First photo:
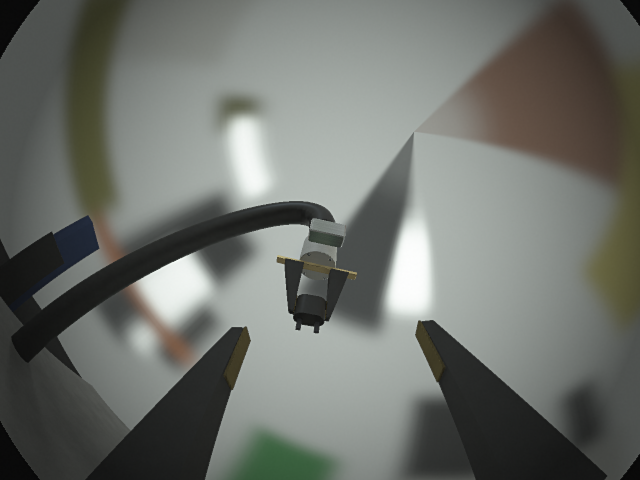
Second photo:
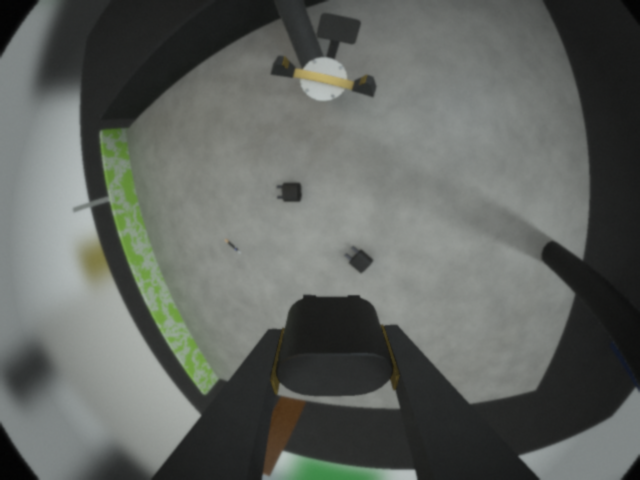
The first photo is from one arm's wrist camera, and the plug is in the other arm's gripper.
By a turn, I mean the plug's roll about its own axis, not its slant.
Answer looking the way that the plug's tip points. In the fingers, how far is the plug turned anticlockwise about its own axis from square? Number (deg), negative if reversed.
-3
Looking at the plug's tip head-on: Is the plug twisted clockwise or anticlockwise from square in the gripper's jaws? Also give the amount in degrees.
anticlockwise, 3°
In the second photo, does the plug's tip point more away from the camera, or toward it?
away
